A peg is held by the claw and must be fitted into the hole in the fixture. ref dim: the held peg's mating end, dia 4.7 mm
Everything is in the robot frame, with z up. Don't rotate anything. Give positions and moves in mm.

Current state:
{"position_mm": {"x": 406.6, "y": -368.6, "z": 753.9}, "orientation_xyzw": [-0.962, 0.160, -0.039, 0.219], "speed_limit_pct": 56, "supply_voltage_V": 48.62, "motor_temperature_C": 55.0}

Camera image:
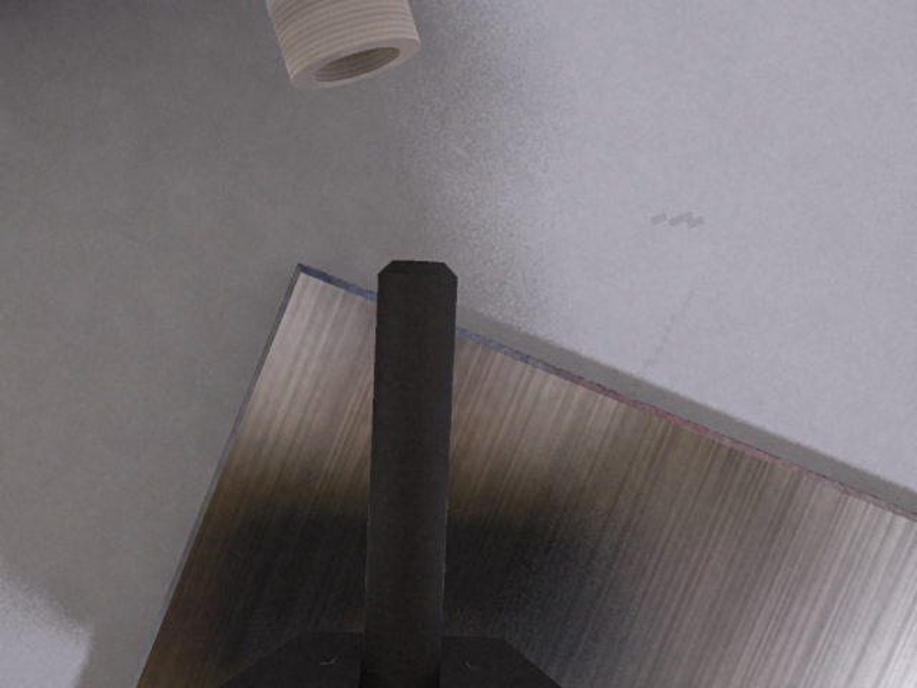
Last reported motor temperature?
55.0 C
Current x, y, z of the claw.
{"x": 406.6, "y": -368.6, "z": 753.9}
